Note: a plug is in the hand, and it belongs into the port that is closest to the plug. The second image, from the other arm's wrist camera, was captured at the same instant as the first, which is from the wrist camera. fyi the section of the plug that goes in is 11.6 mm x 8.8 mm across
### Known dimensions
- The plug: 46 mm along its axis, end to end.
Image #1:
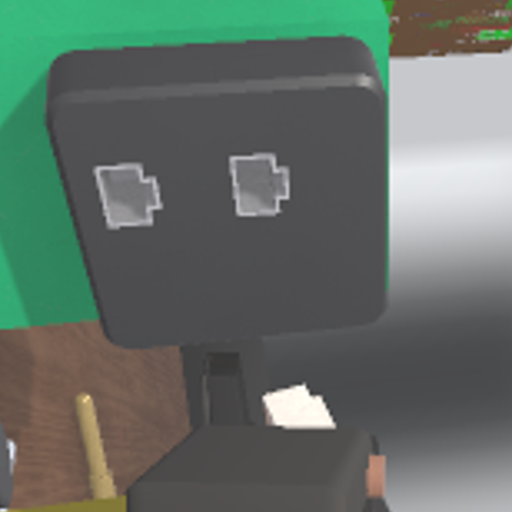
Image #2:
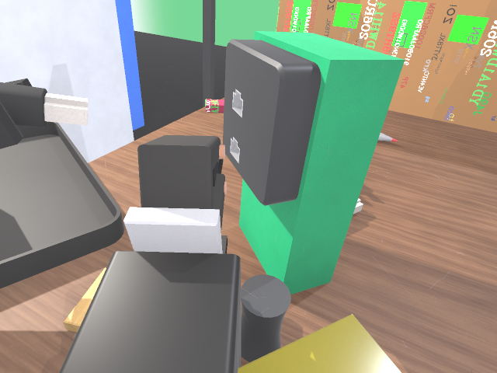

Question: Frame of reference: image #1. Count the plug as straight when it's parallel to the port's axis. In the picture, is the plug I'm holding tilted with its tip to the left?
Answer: Yes
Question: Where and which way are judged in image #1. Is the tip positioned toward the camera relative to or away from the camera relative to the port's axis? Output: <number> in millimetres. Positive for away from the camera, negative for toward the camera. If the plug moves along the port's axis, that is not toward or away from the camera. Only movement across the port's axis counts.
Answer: -2.5
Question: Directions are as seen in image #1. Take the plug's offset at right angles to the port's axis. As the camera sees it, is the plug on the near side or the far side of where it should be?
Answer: the near side
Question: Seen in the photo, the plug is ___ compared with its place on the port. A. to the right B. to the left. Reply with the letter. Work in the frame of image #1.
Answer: B
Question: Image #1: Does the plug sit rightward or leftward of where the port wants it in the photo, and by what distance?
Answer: Leftward, 0.9 mm
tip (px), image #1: [286, 415]
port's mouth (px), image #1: [255, 185]
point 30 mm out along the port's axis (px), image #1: [270, 280]
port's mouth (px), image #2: [237, 104]
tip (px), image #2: [88, 113]
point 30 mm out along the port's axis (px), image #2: [176, 107]
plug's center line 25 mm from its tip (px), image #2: [15, 104]
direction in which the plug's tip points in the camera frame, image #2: [0.89, 0.02, 0.46]
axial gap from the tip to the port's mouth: 66.7 mm
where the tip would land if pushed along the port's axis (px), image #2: [235, 104]
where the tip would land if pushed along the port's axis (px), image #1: [249, 175]
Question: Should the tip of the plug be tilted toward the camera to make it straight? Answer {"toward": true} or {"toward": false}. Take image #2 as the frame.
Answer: {"toward": true}
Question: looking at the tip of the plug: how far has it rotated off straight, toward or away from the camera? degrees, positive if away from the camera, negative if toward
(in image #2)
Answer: +4°
